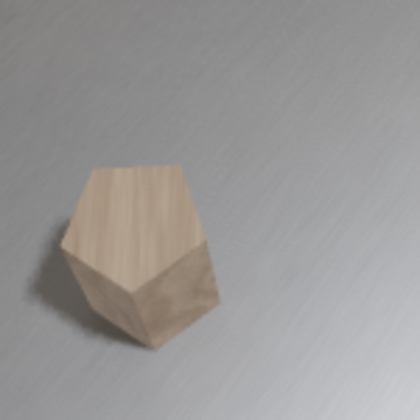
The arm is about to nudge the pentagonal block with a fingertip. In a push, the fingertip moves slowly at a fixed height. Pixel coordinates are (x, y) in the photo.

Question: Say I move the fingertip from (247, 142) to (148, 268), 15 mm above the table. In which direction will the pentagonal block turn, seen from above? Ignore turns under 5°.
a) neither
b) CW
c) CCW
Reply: a

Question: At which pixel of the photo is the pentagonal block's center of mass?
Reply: (146, 256)
